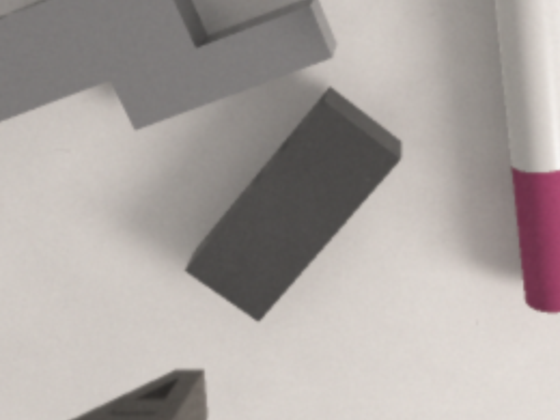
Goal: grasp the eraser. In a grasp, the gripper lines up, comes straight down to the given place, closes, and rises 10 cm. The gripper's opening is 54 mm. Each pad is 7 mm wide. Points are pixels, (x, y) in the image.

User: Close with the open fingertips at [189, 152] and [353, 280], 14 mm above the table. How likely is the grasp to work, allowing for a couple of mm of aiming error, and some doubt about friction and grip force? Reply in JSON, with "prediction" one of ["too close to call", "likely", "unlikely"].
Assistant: {"prediction": "too close to call"}
